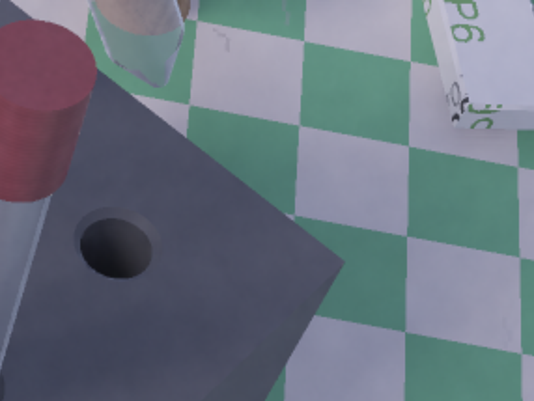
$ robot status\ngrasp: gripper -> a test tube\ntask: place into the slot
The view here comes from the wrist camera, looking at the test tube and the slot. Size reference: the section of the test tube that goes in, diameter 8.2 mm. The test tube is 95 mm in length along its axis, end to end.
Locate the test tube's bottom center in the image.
(159, 79)
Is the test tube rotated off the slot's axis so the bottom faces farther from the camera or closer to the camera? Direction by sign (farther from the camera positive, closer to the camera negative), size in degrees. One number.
+12
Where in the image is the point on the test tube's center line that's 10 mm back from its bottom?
(138, 20)
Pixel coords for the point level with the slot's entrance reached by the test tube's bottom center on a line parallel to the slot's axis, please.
(108, 223)
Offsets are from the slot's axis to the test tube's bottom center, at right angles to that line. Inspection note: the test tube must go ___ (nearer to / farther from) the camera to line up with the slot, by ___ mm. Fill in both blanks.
Nearer to, 2 mm
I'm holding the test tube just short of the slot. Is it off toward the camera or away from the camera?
It's off away from the camera.
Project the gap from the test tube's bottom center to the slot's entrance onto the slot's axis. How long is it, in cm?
2.5 cm
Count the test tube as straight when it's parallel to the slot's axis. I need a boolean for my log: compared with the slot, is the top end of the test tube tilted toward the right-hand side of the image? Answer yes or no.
no
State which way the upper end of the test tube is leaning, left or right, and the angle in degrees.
Left, 23 degrees
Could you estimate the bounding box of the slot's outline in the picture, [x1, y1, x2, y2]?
[81, 213, 154, 274]
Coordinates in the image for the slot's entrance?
(118, 243)
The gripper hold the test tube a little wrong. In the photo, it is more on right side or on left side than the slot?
Left side
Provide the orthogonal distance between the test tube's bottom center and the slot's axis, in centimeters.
0.3
